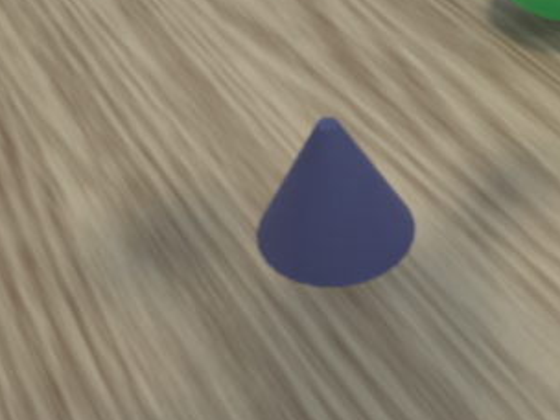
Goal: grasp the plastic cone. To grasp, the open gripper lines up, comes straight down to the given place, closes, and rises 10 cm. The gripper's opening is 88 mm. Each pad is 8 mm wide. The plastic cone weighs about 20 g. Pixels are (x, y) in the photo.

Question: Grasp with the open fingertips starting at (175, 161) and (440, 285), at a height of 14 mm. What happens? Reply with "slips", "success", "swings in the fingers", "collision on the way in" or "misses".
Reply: slips
